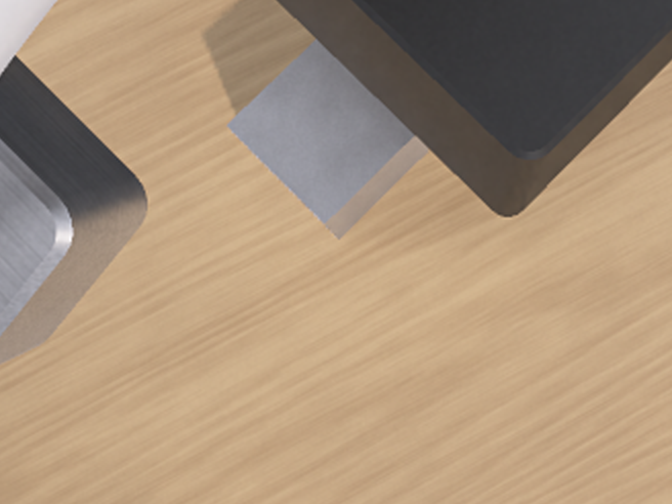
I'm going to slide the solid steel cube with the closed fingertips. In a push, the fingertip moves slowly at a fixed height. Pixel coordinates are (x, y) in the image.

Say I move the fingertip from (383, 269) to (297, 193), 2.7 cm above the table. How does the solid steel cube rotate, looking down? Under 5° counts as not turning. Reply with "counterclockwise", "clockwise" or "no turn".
clockwise
